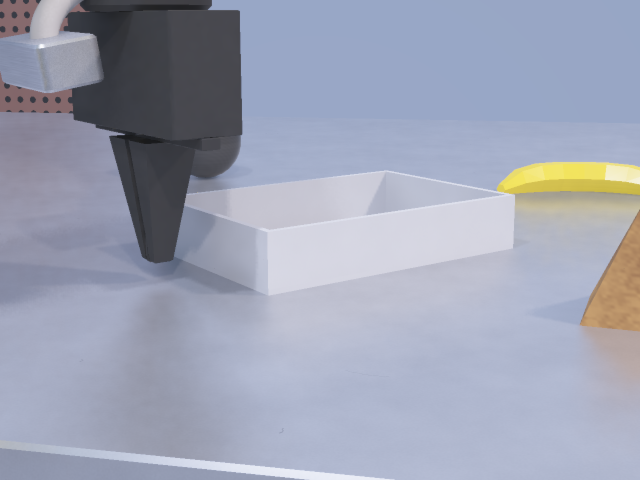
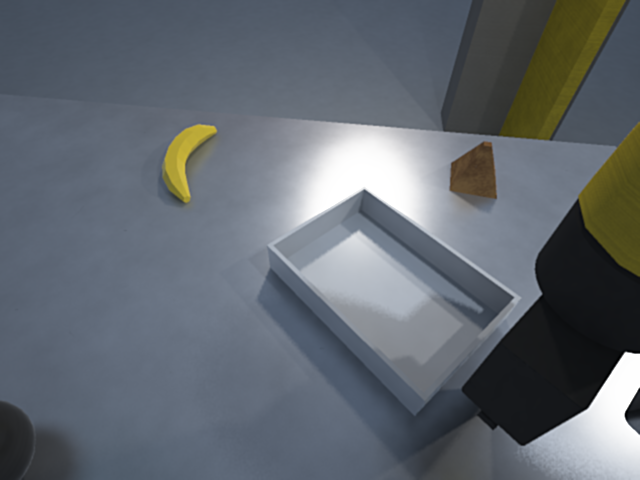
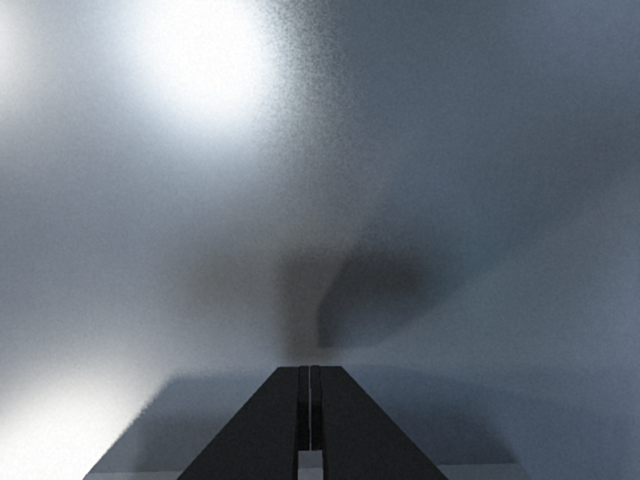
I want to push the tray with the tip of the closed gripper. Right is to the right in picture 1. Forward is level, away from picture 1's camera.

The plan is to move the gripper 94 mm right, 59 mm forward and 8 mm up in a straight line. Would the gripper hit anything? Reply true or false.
true
